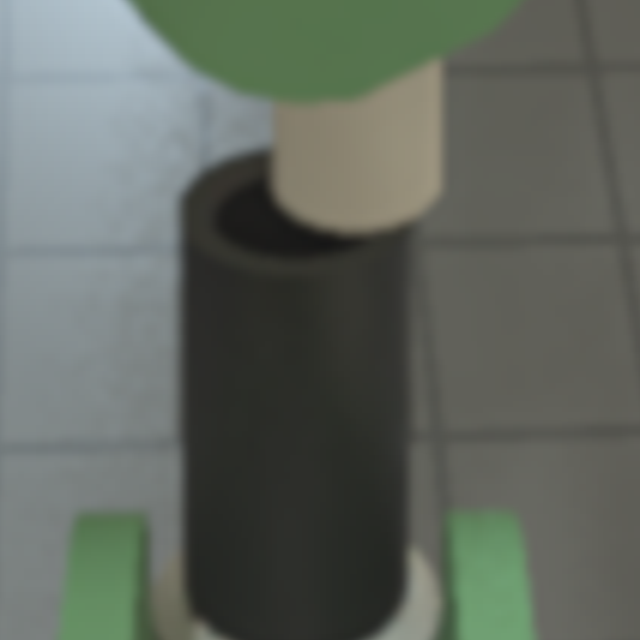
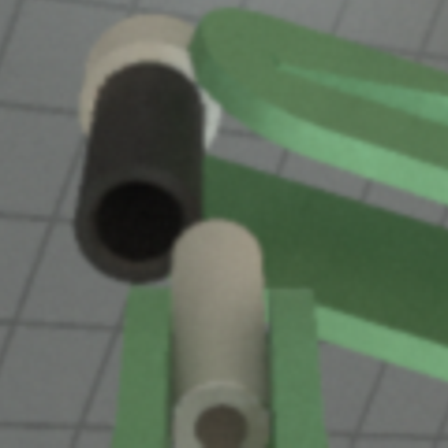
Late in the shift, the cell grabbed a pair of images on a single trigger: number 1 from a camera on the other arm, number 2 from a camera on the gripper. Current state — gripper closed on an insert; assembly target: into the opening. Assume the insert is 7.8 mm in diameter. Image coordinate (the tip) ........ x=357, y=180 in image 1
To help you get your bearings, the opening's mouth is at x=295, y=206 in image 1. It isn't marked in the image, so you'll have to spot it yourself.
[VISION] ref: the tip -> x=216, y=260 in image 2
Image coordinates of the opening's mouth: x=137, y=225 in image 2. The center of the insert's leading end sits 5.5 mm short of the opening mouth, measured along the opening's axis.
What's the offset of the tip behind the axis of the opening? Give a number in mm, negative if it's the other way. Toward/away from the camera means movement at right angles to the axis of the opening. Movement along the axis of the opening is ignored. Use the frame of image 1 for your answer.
-7
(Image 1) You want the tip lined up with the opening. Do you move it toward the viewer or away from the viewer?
away
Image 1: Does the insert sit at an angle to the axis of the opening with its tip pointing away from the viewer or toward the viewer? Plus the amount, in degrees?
away, 2 deg
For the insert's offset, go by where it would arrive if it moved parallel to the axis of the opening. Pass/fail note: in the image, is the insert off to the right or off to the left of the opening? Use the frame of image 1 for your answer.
Off to the right
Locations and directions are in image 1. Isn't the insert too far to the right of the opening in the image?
Yes
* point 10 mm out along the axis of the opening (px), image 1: x=295, y=25
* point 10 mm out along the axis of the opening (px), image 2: x=131, y=287
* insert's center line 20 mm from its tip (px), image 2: x=220, y=415
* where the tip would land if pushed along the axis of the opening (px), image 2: x=217, y=226
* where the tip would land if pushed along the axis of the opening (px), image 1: x=356, y=284
